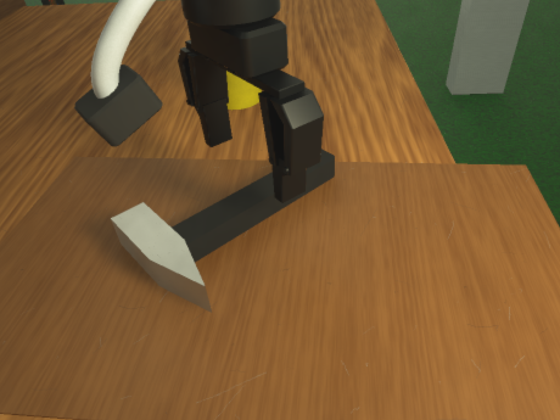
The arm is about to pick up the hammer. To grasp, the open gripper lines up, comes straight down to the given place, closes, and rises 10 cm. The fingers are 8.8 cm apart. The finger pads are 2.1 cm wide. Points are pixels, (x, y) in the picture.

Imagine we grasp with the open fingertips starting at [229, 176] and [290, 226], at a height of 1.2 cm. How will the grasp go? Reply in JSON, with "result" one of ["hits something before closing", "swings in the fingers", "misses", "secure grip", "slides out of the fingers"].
{"result": "swings in the fingers"}
